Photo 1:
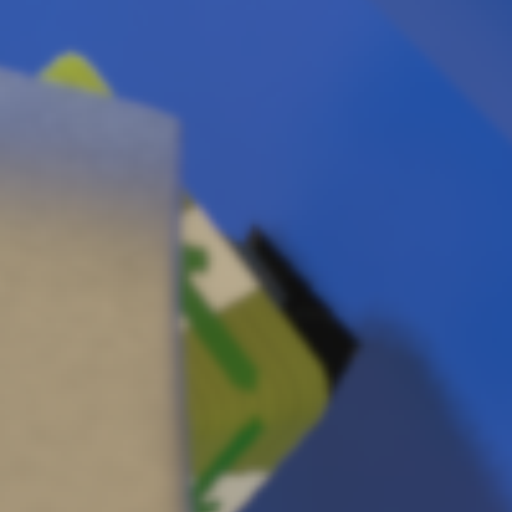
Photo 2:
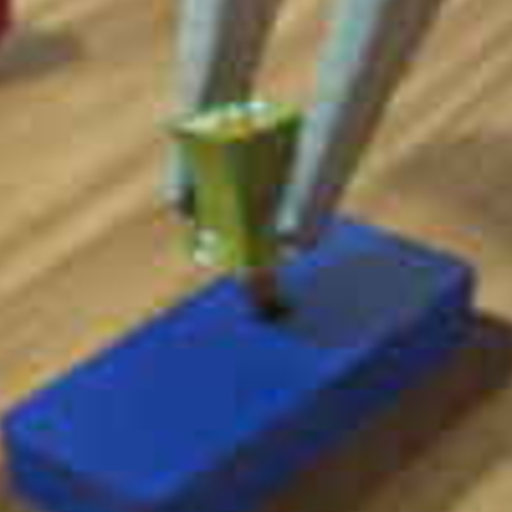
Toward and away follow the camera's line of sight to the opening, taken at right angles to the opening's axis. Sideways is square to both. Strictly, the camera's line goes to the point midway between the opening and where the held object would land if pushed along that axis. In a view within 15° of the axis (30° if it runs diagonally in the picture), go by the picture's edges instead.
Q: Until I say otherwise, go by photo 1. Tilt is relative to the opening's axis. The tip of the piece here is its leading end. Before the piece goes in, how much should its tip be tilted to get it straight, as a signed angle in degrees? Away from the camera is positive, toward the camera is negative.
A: -8°
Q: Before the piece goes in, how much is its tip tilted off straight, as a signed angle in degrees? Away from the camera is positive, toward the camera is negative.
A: +8°
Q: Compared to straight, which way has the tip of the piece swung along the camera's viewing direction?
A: Away from the camera
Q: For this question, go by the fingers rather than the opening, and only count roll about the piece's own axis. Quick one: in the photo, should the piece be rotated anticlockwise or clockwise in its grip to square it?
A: It should be rotated anticlockwise in its grip.
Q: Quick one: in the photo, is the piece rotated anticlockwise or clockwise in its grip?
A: It's rotated clockwise in its grip.
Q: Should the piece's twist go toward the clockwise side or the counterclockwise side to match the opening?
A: counterclockwise
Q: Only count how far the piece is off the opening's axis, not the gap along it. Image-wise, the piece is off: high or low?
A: High
